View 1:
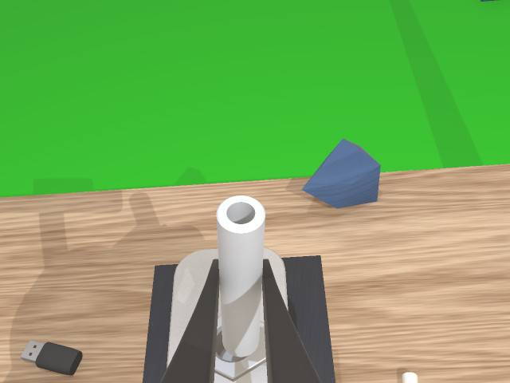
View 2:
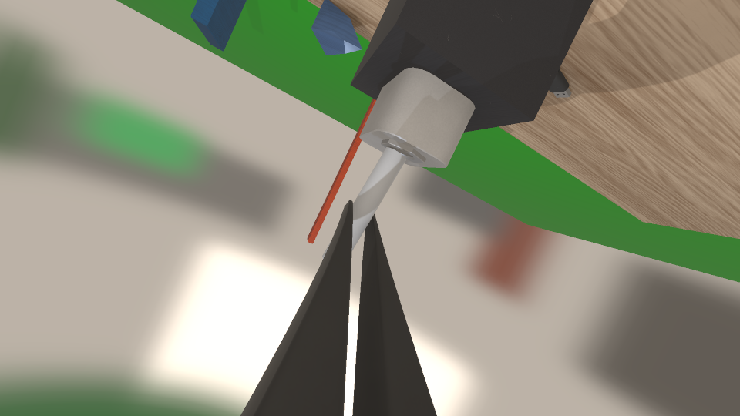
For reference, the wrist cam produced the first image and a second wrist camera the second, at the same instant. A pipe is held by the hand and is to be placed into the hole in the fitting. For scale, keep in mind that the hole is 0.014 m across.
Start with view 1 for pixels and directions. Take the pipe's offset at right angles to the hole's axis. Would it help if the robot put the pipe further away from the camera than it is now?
Yes

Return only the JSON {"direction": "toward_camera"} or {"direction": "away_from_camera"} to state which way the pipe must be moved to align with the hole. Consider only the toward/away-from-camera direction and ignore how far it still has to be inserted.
{"direction": "away_from_camera"}

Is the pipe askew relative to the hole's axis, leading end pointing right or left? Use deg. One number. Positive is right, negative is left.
-5

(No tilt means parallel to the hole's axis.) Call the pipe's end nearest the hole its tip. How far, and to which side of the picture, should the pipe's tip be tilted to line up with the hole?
5° to the right

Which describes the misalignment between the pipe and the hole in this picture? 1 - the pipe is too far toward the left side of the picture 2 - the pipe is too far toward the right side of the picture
2

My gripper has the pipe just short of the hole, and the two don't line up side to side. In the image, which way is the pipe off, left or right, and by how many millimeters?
Right, 3.1 mm
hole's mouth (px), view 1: [232, 341]
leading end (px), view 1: [240, 339]
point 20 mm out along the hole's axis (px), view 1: [226, 314]
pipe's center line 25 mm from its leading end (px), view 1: [240, 304]
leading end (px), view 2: [396, 153]
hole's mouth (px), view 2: [402, 153]
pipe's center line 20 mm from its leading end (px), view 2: [378, 183]
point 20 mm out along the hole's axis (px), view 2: [387, 184]
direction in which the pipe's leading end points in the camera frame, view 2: [0.51, -0.86, -0.01]
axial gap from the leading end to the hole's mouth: 1.7 mm
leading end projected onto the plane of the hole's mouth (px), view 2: [397, 150]
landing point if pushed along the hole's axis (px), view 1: [241, 341]

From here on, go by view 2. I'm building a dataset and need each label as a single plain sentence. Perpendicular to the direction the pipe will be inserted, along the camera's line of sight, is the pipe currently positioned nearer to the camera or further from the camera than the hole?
It is positioned nearer to the camera.

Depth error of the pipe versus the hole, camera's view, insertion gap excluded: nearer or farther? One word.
nearer
